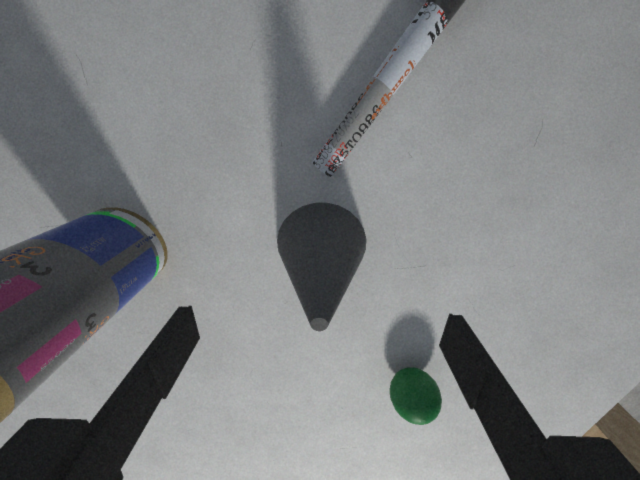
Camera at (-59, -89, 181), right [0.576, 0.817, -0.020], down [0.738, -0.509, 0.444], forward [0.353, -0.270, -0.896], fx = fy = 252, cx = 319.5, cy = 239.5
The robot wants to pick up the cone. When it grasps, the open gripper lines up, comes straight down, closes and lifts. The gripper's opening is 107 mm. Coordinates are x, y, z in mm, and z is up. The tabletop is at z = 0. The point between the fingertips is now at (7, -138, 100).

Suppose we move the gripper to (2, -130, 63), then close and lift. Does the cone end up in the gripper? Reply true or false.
false

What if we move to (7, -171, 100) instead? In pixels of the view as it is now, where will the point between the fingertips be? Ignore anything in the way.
(261, 355)

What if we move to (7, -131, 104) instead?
(334, 326)

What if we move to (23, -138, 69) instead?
(337, 302)

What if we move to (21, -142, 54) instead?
(329, 286)

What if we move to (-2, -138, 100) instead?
(306, 312)

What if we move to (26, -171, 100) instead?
(287, 377)

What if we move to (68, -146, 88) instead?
(370, 382)

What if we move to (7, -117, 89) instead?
(359, 287)
